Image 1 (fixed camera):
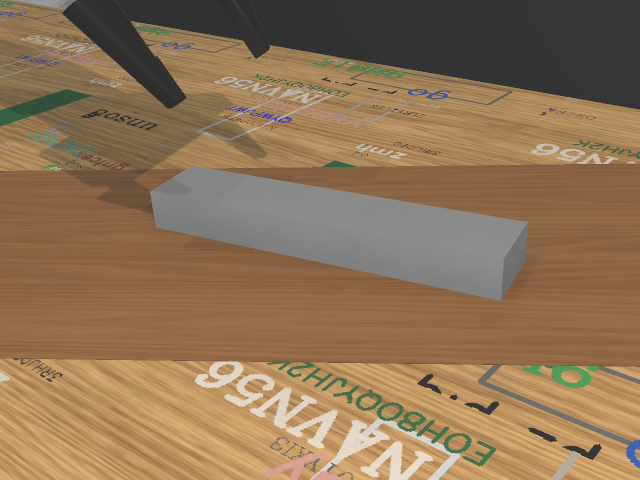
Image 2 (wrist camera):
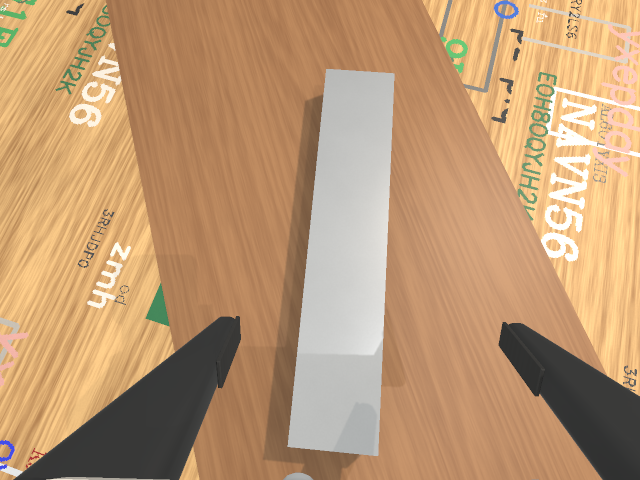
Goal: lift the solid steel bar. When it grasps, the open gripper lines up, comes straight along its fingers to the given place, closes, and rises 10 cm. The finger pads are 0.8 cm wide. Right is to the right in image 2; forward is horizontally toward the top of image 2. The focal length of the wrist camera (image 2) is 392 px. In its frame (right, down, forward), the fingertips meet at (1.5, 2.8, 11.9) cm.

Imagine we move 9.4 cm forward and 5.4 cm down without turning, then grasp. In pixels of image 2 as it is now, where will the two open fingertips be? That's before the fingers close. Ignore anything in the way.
(272, 145) and (429, 148)

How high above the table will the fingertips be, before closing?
3.2 cm

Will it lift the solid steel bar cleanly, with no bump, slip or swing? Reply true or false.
false
